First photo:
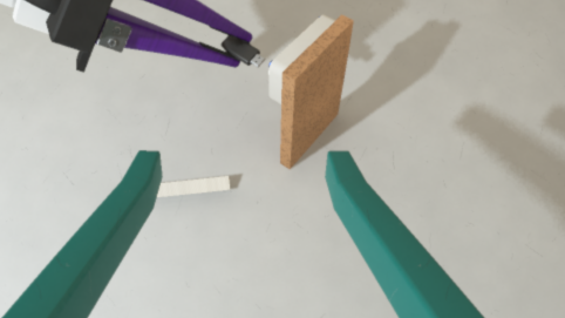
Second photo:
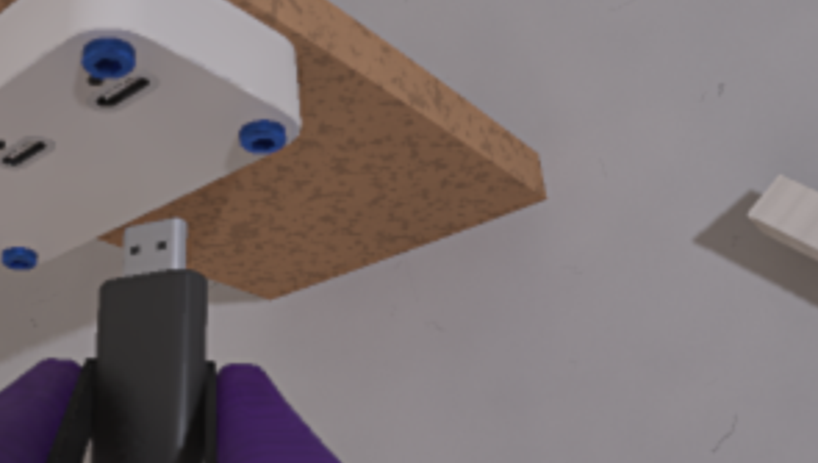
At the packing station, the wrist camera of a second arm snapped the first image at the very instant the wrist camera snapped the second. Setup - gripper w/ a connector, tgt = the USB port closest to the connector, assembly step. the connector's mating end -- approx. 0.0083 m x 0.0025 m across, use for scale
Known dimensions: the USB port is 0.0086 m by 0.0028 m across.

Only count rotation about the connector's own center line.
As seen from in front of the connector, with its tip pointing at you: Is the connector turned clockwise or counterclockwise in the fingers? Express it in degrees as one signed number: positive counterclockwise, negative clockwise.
-29

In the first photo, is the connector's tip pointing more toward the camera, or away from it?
toward
